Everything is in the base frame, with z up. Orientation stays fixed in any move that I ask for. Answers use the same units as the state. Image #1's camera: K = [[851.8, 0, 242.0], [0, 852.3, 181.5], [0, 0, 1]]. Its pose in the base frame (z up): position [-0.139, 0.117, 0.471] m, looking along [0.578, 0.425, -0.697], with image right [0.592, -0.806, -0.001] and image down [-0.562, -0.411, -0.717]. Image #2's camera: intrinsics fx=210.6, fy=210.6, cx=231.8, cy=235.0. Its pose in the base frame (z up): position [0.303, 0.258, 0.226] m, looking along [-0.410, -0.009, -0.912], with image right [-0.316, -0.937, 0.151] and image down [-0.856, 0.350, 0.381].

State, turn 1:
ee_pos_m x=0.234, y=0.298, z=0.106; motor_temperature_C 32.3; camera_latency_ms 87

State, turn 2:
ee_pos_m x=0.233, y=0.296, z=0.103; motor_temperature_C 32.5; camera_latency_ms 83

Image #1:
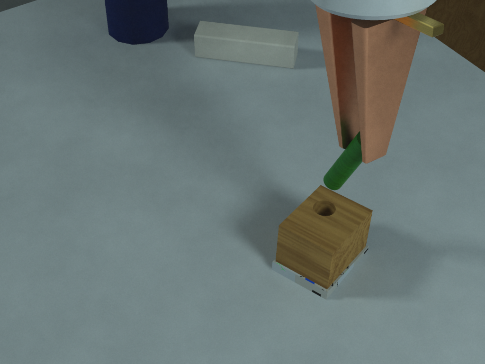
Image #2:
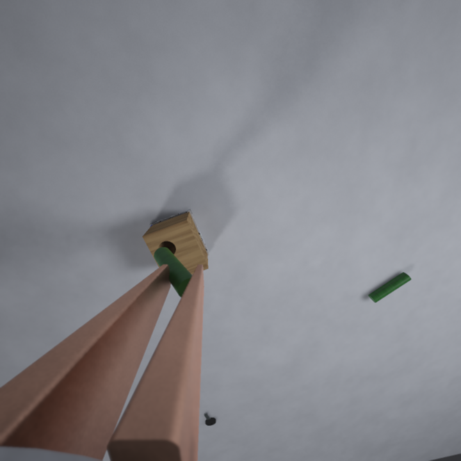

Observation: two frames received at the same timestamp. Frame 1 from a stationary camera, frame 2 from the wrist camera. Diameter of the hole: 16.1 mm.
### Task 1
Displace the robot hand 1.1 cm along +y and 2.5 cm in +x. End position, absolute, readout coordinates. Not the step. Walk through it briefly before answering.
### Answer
Now at x=0.233, y=0.296, z=0.103
Move by x=0.025, y=0.011, z=0.000
x: 0.233 + 0.025 = 0.258
y: 0.296 + 0.011 = 0.307
z: 0.103 + 0.000 = 0.103
Answer: x=0.258, y=0.307, z=0.103

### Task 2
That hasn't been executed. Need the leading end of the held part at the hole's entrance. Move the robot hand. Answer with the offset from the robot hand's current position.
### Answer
x=-0.006, y=0.002, z=-0.023
